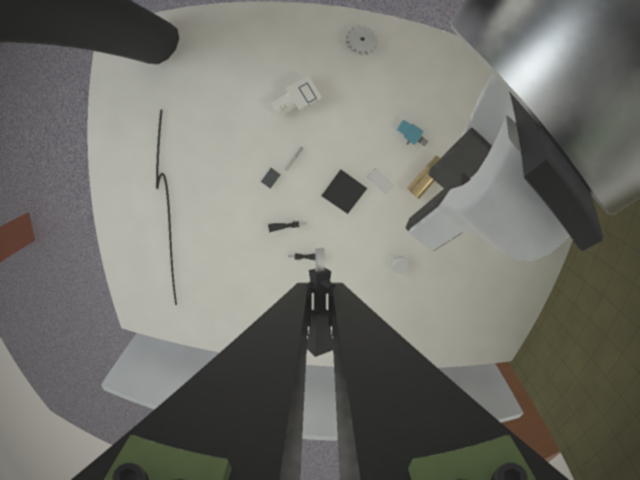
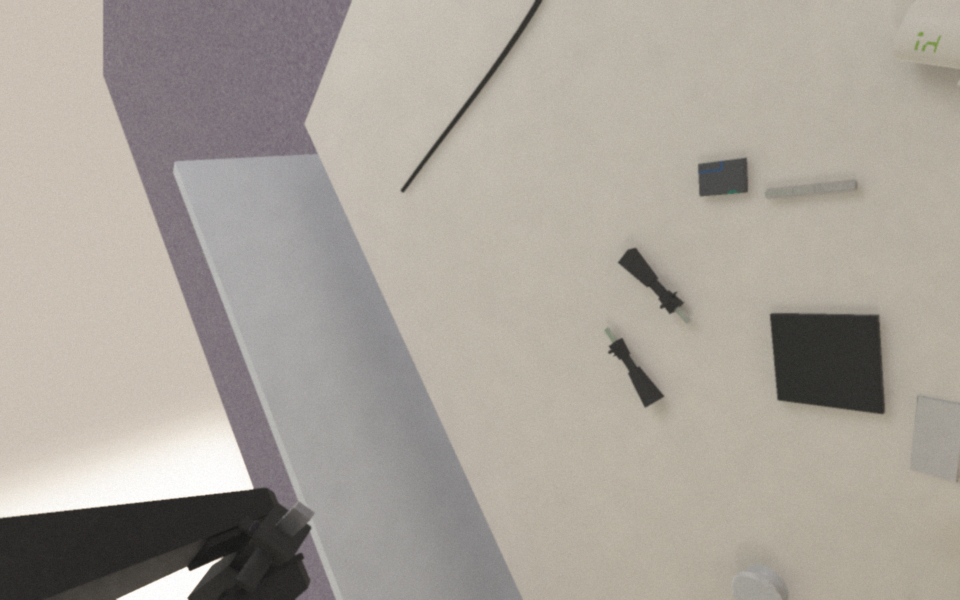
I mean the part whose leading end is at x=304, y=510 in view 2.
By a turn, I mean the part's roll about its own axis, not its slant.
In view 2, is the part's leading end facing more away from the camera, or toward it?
toward
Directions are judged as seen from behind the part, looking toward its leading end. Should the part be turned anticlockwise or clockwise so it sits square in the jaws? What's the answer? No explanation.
anticlockwise
